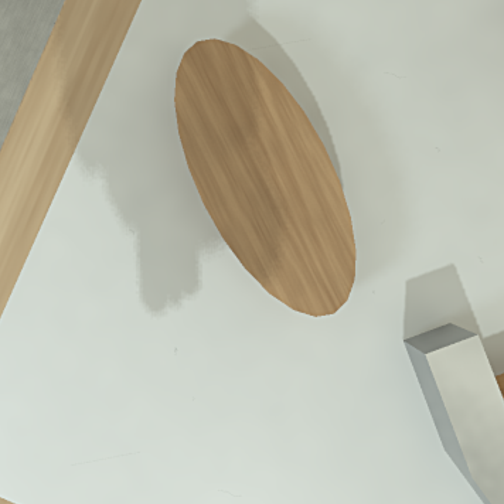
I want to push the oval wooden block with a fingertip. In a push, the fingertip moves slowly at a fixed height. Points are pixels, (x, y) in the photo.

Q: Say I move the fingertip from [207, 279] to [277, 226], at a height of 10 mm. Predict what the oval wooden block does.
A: It slides, and turns counterclockwise by about 25° (seen from above).

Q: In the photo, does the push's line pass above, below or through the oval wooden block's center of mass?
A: Below it
